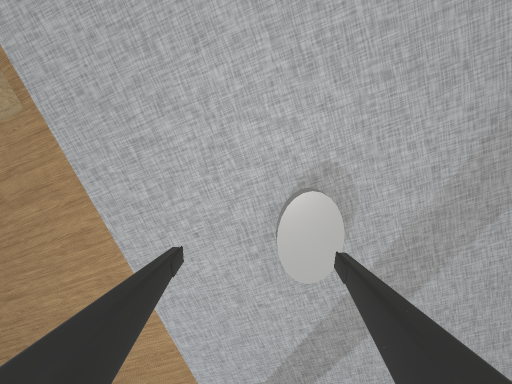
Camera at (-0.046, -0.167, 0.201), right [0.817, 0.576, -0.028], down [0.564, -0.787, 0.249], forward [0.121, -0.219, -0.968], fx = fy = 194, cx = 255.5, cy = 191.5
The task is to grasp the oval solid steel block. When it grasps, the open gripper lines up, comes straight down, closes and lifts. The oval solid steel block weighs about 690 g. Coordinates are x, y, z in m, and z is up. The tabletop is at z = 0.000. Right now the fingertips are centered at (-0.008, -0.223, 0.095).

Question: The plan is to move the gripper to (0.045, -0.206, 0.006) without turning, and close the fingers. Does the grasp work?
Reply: Yes

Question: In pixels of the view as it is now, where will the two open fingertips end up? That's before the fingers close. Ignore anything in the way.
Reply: (265, 221) and (352, 224)

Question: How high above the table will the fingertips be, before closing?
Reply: 0.006 m
